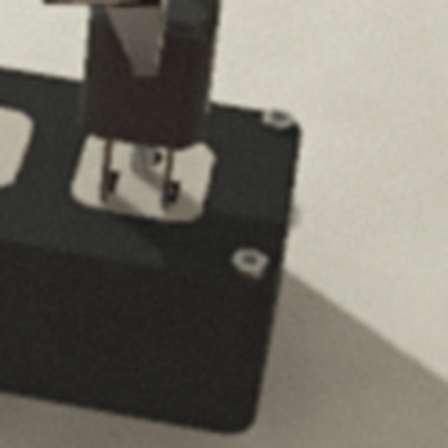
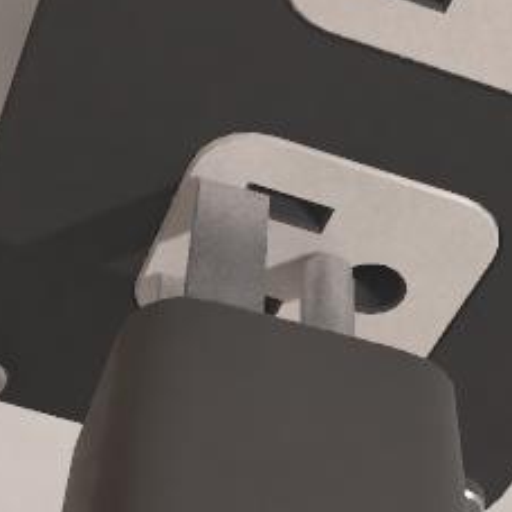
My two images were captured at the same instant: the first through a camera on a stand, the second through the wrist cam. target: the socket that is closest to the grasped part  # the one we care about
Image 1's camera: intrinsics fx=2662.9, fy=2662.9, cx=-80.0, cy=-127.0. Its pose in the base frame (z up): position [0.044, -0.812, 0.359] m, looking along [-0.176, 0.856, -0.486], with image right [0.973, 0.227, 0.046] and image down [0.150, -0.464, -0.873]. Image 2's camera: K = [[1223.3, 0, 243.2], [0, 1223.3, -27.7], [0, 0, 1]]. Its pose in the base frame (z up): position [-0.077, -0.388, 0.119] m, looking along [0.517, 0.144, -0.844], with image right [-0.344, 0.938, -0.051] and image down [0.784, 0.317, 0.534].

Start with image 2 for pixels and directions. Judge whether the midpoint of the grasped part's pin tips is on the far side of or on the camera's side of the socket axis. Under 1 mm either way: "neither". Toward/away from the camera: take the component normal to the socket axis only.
camera's side
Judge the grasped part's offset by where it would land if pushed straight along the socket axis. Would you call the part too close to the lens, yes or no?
Yes
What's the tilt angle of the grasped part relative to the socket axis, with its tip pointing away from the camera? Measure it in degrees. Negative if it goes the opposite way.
0
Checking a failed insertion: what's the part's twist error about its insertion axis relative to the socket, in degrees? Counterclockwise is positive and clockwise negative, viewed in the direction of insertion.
3°
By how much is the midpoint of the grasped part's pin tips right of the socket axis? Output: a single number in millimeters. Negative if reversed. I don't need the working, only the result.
-4.3
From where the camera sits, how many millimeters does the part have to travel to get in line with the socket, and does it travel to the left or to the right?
4.3 mm, to the right
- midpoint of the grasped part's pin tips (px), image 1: (137, 184)
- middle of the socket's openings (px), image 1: (144, 172)
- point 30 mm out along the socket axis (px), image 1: (157, 51)
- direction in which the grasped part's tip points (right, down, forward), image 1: [-0.05, 0.87, 0.49]
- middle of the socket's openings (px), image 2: (312, 271)
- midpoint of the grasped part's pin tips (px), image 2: (266, 252)
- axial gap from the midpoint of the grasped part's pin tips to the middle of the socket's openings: 0.2 mm
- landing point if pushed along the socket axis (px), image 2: (266, 251)
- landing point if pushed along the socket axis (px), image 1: (137, 185)
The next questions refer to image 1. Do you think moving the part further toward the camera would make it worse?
Yes
